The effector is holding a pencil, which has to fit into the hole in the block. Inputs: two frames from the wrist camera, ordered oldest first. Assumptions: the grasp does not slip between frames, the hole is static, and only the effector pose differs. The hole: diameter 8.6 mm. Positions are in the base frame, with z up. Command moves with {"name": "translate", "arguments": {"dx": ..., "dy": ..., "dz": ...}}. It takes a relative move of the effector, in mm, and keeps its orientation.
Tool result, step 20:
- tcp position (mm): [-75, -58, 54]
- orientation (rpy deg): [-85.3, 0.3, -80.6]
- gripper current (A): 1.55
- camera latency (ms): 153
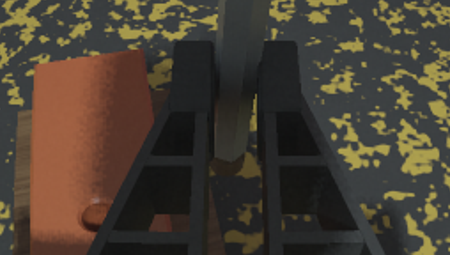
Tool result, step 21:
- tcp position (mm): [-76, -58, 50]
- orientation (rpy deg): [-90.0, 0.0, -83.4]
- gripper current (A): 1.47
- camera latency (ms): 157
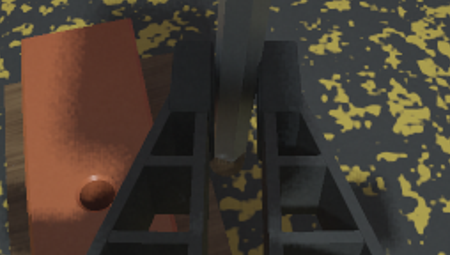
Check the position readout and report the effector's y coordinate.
-58

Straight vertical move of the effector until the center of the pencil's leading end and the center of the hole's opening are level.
{"name": "translate", "arguments": {"dx": 0, "dy": 0, "dz": -4}}

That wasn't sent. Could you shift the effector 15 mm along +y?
{"name": "translate", "arguments": {"dx": 0, "dy": 15, "dz": 0}}
